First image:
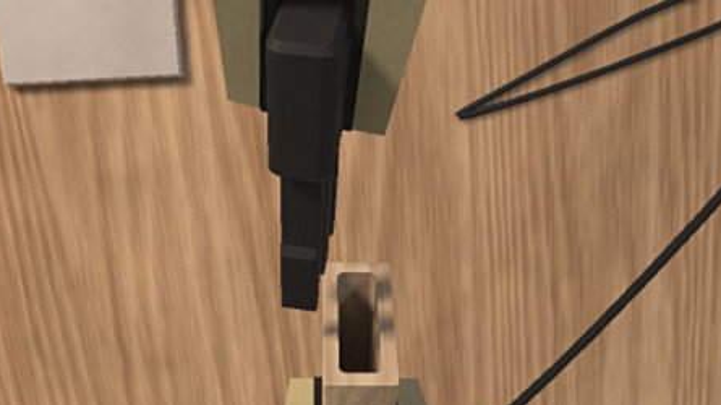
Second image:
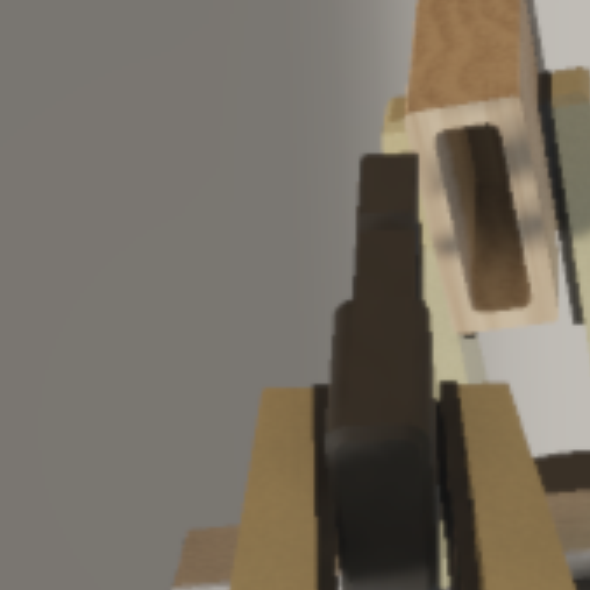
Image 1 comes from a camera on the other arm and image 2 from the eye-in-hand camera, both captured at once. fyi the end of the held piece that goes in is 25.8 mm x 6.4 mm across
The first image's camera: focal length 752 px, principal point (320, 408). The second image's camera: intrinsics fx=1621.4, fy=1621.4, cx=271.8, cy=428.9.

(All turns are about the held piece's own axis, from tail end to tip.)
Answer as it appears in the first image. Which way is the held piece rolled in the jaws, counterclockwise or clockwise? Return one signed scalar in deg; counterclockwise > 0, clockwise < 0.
4
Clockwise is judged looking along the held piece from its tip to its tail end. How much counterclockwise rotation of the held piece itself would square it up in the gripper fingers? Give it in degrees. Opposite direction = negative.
4
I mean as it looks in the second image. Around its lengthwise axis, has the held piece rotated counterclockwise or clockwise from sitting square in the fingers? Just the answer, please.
counterclockwise
